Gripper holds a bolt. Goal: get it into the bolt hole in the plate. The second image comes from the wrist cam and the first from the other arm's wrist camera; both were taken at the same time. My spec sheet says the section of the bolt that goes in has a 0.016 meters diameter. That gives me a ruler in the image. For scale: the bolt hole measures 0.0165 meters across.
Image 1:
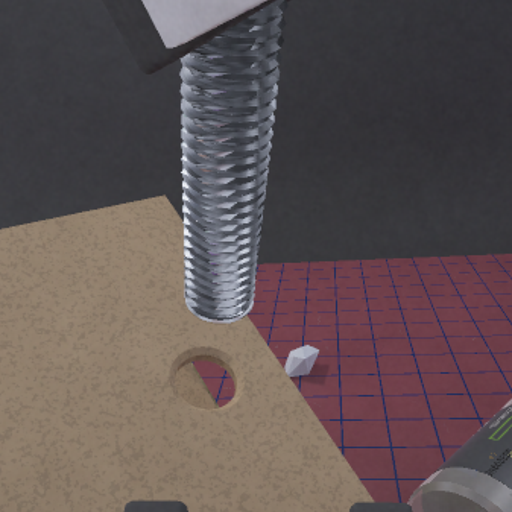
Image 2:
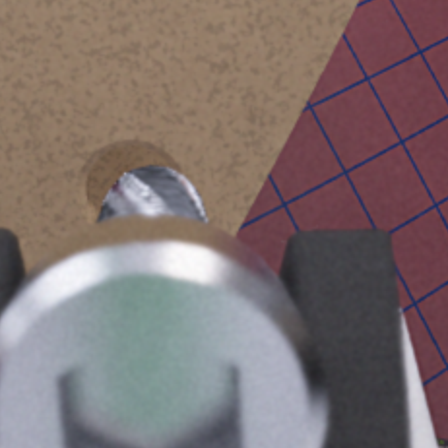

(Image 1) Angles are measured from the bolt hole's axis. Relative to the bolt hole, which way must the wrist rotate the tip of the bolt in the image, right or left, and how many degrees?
Left, 10 degrees

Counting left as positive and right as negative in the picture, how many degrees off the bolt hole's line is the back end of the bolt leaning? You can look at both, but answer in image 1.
10°

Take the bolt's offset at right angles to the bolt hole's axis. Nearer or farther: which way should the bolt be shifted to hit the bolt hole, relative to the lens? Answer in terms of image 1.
Nearer

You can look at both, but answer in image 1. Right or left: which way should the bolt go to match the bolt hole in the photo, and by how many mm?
Right, 2.9 mm

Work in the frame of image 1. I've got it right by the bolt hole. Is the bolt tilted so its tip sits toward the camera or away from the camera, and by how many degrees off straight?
Tip toward the camera, 3°

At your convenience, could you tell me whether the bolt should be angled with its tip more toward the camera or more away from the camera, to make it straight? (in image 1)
Away
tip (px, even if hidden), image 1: (219, 300)
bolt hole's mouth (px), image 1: (207, 378)
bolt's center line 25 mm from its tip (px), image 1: (223, 210)
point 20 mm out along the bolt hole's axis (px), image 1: (222, 333)
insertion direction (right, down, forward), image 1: [-0.26, 0.55, 0.79]
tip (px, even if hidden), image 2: (152, 214)
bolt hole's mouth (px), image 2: (131, 191)
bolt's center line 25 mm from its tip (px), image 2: (152, 245)
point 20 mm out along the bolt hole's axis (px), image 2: (128, 230)
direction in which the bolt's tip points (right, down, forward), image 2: [-0.01, 0.08, 1.00]
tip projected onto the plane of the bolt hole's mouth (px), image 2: (152, 168)
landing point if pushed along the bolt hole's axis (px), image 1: (201, 359)

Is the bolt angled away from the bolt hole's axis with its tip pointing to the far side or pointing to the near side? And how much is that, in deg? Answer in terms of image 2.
10 degrees to the far side

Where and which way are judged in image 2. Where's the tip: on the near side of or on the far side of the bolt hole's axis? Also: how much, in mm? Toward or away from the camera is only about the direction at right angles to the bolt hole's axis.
4.6 mm to the near side
